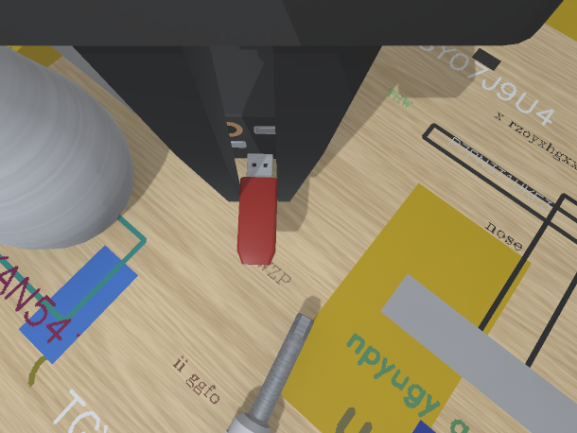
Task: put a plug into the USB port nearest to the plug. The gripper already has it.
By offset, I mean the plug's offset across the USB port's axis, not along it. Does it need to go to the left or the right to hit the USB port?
right

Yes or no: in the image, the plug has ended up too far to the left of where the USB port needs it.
Yes

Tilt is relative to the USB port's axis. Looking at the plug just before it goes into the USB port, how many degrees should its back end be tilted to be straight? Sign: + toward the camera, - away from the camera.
+9°

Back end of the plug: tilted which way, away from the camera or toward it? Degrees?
Away from the camera, 9°

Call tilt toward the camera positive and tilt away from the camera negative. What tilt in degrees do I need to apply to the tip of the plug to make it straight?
-9°

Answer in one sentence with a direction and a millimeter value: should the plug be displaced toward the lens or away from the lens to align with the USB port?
It should be displaced 3.5 mm away from the lens.
